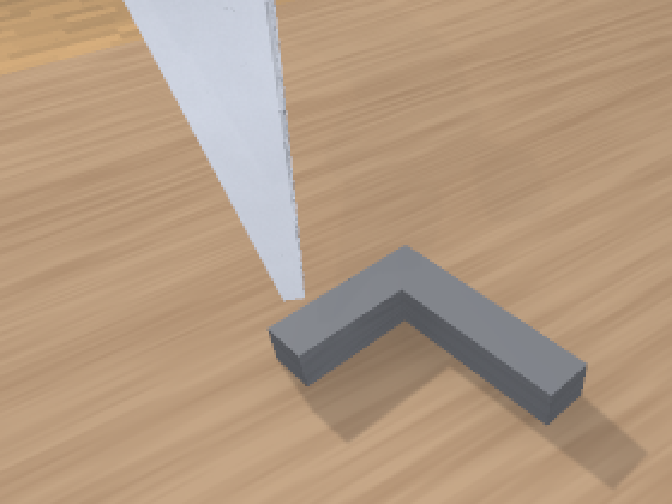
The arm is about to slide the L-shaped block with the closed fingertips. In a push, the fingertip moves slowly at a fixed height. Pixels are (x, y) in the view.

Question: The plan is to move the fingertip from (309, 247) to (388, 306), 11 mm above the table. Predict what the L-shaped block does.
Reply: It slides along with almost no turn.
